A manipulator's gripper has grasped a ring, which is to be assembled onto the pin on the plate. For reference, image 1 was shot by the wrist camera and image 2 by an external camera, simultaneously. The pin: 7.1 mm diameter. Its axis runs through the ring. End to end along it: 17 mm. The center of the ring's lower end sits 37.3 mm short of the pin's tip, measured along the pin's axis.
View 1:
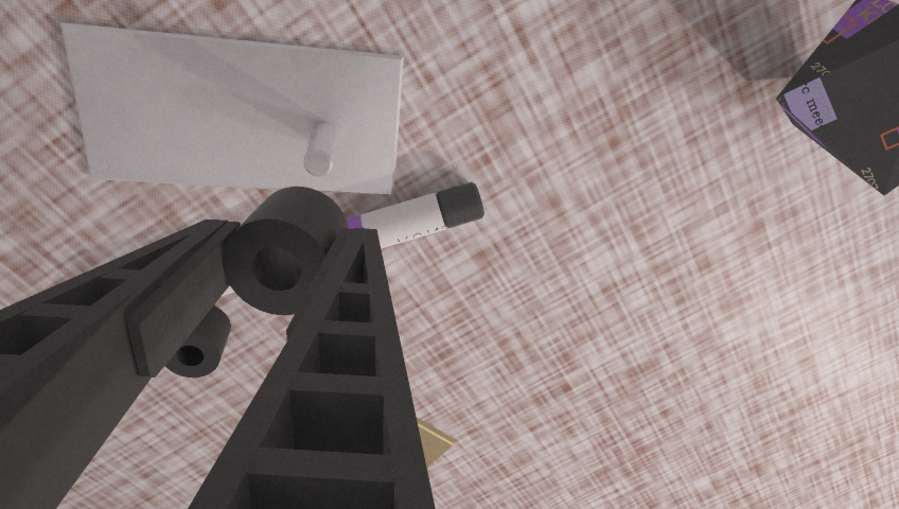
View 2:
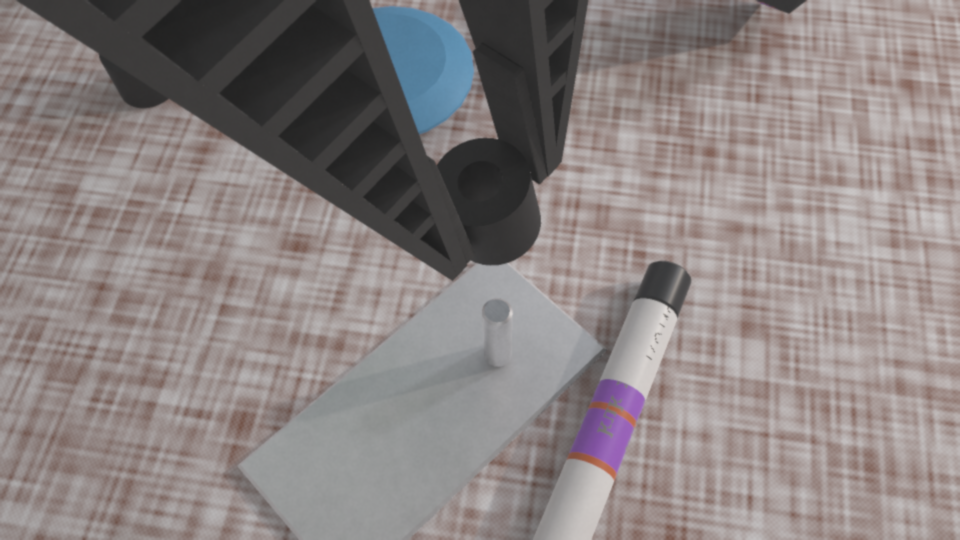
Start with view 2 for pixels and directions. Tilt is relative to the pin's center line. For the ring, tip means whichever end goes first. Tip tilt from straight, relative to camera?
5° away from the camera.
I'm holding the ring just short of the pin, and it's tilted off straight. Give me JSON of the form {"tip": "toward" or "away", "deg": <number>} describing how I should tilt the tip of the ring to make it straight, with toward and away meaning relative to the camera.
{"tip": "toward", "deg": 5}
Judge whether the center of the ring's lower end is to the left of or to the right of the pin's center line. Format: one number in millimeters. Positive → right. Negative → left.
0.0
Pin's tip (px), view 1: (317, 164)
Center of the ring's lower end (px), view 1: (303, 229)
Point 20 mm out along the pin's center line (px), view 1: (311, 195)
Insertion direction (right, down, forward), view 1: [-0.13, -0.48, 0.87]
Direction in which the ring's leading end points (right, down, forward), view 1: [0.03, -0.43, 0.90]
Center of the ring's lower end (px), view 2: (495, 224)
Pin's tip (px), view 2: (497, 310)
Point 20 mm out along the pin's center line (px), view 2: (496, 268)
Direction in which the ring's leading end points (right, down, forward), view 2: [0.18, 0.41, 0.90]
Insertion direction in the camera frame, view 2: [0.02, 0.49, 0.87]
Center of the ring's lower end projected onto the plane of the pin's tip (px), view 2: (496, 310)
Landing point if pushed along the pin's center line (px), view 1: (317, 163)
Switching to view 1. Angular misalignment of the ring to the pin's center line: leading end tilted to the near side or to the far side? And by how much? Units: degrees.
Far side, 1 deg
